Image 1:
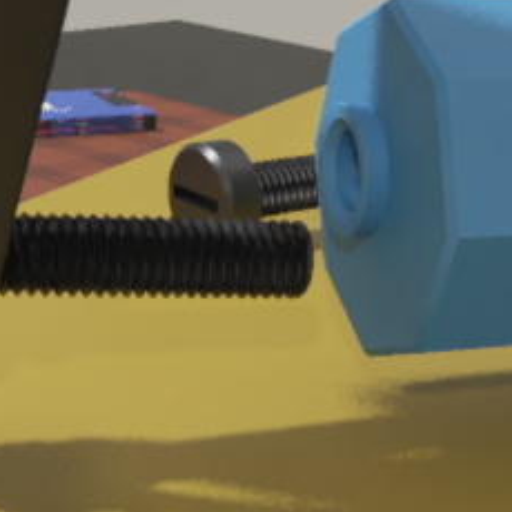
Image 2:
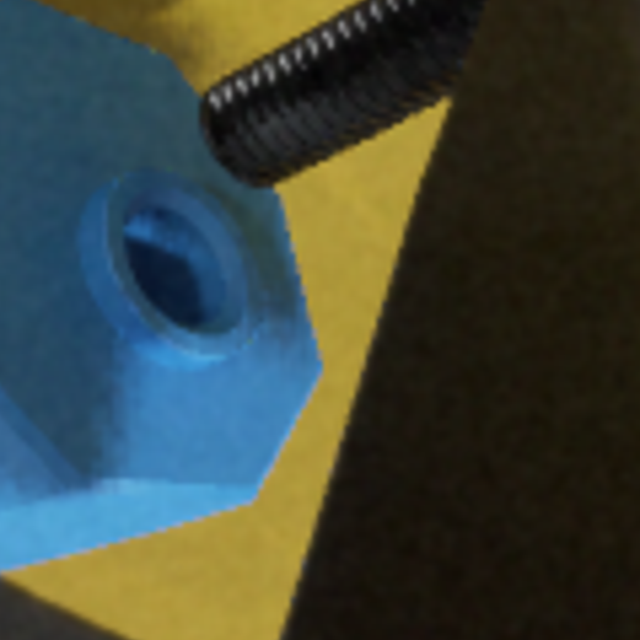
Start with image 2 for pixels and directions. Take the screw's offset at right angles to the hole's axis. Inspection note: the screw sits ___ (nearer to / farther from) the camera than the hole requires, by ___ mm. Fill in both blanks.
Farther from, 14.0 mm
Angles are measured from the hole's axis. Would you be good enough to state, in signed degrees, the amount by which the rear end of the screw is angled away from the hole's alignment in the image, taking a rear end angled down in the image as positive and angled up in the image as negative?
+2°
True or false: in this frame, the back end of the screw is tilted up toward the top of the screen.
False
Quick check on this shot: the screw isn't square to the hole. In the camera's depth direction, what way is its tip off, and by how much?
Away from the camera, 4°
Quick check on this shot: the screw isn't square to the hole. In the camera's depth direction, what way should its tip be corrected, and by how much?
Toward the camera, 4°
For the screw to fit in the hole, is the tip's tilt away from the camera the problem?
Yes
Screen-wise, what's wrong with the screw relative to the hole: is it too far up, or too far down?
It's too far up on the screen.
